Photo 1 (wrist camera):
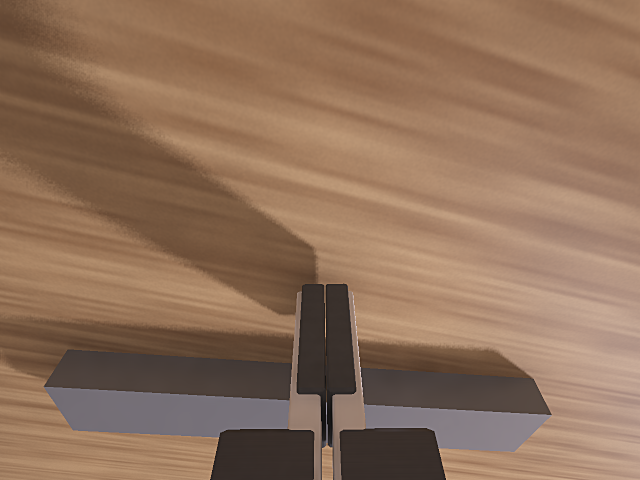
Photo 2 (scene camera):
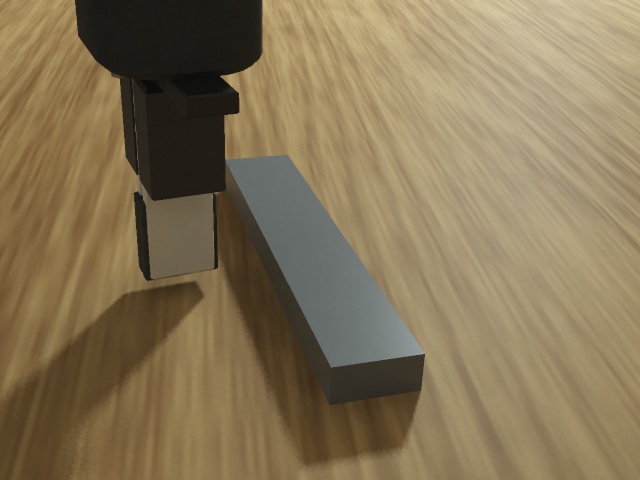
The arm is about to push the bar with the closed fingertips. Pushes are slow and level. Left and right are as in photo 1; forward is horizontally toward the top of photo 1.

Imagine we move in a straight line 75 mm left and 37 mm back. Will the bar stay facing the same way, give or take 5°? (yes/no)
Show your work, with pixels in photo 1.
The push goes from [325, 316] to [92, 392].
In photo 1, it goes mostly left.
The center of mass is at [306, 404].
The push's line passes above the center of mass.
Pushing left, above the center of mass, turns it counterclockwise.
Answer: no
